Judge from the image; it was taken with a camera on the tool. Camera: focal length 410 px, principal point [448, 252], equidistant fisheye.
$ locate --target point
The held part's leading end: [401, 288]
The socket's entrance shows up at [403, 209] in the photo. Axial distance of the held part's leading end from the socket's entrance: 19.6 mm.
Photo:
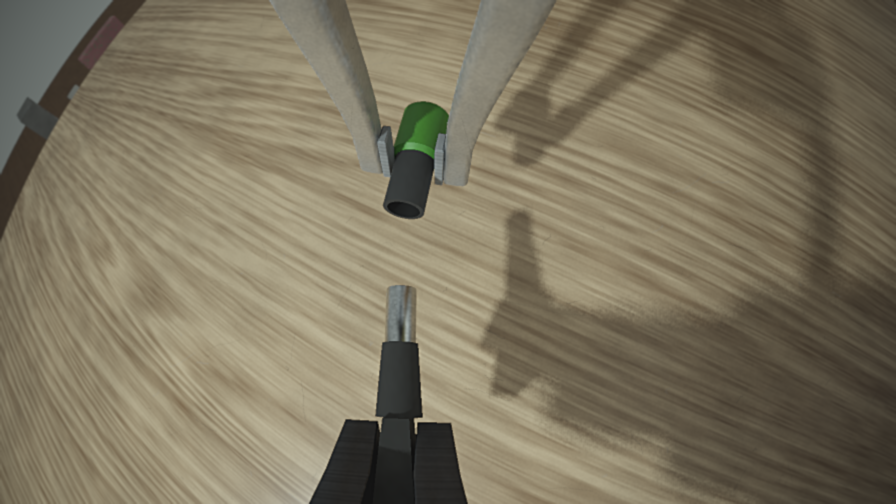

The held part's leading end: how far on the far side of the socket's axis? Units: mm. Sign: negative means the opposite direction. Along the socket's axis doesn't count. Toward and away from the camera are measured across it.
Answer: 8
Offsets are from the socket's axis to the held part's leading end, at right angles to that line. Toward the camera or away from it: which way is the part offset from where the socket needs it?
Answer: Away
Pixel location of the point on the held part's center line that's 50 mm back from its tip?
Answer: [398, 473]
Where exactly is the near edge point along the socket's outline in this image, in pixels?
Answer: [404, 202]
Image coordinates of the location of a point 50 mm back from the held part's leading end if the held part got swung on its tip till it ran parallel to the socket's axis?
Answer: [366, 469]
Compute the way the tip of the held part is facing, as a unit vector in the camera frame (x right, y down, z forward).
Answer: [0.00, -0.94, 0.34]
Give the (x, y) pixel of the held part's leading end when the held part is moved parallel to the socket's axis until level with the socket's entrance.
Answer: [415, 224]
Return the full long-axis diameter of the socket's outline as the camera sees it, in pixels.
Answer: 34 px
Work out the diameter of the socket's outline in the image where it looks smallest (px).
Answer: 14 px
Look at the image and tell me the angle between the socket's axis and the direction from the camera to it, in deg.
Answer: 65 deg
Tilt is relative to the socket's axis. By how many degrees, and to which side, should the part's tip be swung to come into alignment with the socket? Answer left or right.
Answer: 10 degrees, right
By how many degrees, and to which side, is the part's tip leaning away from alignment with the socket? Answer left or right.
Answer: 10 degrees, left
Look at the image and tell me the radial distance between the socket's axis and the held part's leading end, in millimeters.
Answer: 9 mm
